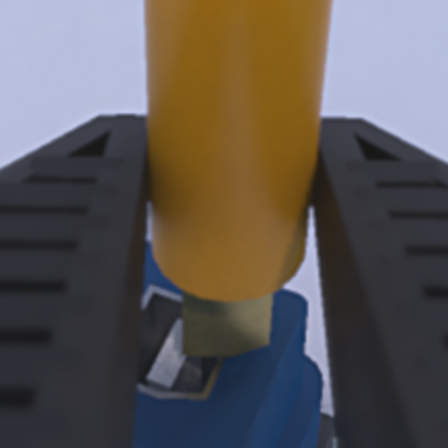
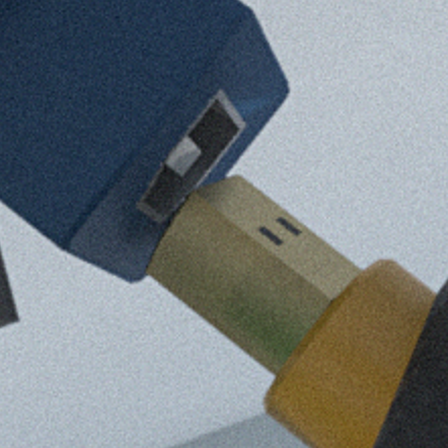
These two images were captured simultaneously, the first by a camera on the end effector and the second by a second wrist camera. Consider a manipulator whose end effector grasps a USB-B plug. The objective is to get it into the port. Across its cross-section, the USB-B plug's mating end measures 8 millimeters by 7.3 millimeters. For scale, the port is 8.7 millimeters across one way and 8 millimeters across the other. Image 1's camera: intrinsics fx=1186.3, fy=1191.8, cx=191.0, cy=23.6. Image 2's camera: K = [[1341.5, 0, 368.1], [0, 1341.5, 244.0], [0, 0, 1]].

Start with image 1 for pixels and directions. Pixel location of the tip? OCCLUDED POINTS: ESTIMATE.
(225, 317)
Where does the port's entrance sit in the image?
(173, 347)
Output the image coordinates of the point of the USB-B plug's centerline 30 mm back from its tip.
(234, 62)
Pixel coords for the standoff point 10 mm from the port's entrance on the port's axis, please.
(170, 278)
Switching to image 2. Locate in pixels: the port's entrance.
(191, 161)
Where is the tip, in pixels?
(186, 221)
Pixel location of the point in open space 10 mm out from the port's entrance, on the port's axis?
(309, 251)
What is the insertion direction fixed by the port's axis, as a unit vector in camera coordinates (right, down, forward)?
[-0.79, -0.60, 0.15]
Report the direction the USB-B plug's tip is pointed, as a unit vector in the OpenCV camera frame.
[-0.78, -0.61, 0.11]
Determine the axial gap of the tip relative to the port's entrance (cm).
0.1 cm
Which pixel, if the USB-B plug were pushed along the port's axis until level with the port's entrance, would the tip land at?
(172, 210)
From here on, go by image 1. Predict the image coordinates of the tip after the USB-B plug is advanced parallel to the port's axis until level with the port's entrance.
(225, 326)
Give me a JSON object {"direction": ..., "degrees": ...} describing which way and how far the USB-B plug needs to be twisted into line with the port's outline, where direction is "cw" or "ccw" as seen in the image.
{"direction": "cw", "degrees": 23}
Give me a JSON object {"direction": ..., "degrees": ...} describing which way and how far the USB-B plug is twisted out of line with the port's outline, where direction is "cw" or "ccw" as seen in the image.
{"direction": "ccw", "degrees": 23}
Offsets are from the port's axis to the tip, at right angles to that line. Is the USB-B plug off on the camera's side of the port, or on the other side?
the other side
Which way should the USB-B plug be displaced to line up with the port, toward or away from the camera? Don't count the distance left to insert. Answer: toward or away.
toward
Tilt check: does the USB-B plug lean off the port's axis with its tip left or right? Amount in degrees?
Left, 1 deg
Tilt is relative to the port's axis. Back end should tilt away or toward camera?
toward
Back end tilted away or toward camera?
away
